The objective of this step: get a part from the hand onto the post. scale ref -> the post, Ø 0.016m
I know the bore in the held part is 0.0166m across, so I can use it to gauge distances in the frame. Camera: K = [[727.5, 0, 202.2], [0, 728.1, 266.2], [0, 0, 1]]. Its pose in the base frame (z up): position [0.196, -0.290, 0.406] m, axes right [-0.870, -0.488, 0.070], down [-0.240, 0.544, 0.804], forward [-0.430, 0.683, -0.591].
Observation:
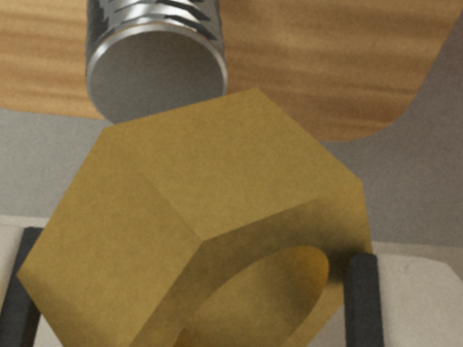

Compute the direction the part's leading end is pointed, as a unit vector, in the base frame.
[0.43, 0.26, -0.86]
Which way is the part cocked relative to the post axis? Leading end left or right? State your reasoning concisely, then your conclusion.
Leading end at (164, 220)
10 mm back along its center line: (226, 293)
If it were straight, that would be at (168, 310)
The difference has a component of 58.7 px right
At about 11.71 px/mm, that's 58.7 / 11.71 = 5.0 mm
Its rear end leans asin(5.0 / 10) = 30° that way, so its leading end points left
Final answer: Left
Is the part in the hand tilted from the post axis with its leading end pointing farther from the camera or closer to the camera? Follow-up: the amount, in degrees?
Farther, 1°
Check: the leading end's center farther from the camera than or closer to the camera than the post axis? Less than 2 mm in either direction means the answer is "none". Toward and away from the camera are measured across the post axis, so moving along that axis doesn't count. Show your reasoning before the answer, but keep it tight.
Leading end at (164, 220), post at (157, 87)
Gap along the axis ≈ 19.1 mm
Pushed straight on, it lands at (157, 85)
Its miss has a component of 1.9 px closer to the camera
Scale that way ≈ 7.32 px/mm
Offset = 1.9 / 7.32 = 0.3 mm
Final answer: none
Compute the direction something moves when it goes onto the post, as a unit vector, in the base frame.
[0.00, 0.00, -1.00]
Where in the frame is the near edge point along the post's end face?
(154, 30)
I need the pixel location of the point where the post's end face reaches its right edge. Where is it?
(223, 84)
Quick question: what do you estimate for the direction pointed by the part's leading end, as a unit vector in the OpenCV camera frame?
[-0.56, -0.66, 0.50]
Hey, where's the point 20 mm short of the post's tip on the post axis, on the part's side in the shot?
(164, 230)
